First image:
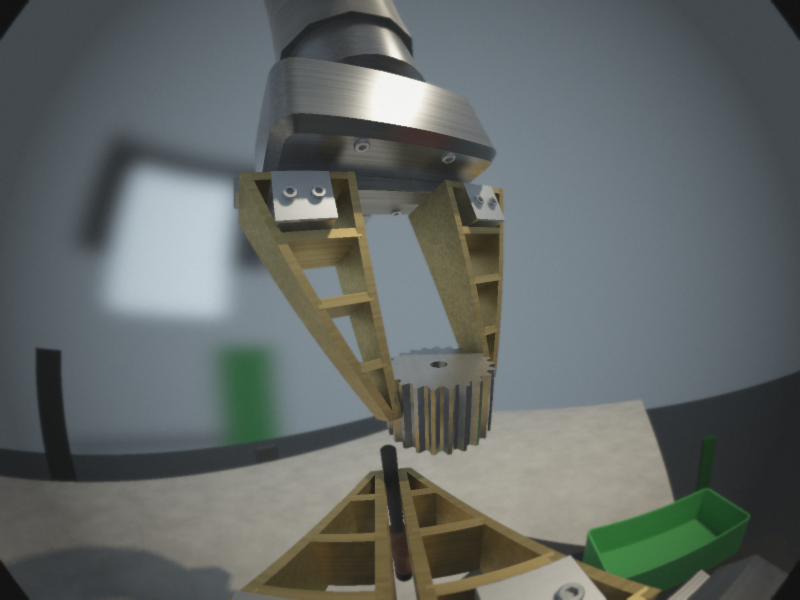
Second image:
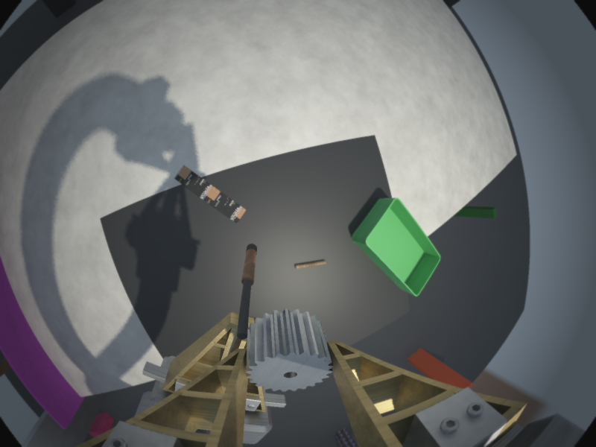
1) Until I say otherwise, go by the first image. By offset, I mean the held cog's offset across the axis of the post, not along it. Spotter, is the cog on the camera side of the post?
No

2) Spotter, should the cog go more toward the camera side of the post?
Yes

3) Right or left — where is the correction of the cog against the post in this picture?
Left

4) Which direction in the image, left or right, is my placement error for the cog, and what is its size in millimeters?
Right, 17.3 mm

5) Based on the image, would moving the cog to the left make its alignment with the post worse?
No
